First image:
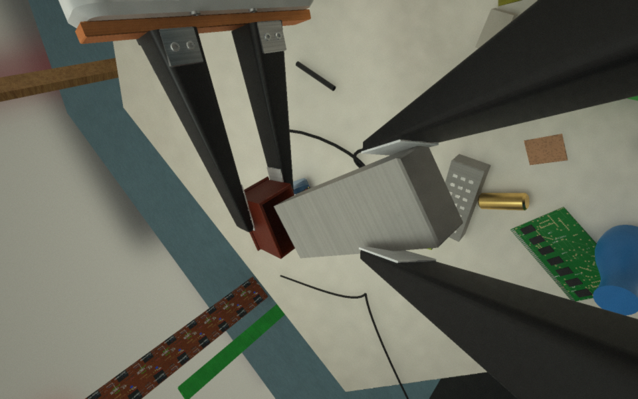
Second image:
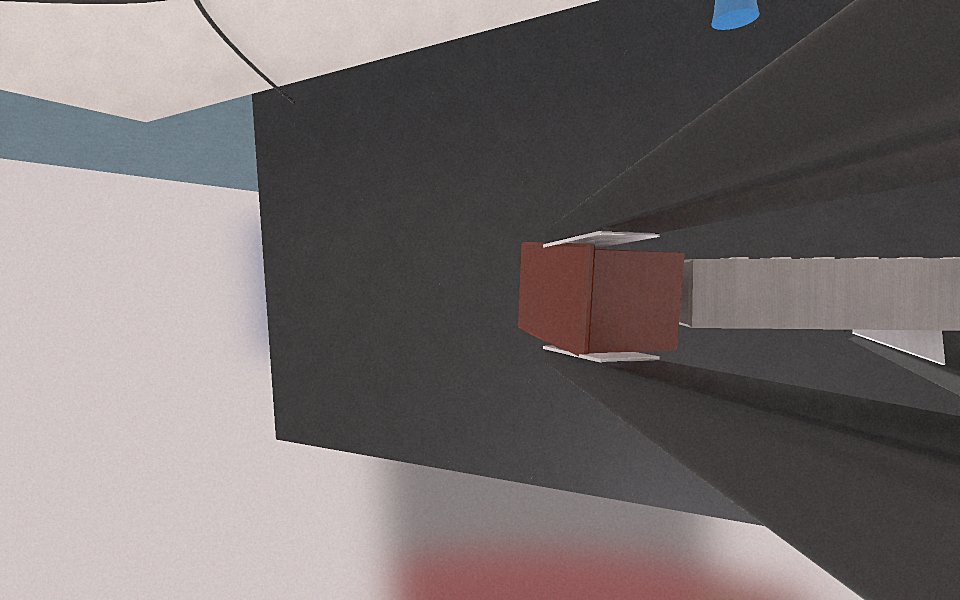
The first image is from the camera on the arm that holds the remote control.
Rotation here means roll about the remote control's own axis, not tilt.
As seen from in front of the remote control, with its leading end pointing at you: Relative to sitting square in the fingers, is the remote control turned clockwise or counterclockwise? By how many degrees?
Clockwise, 26°
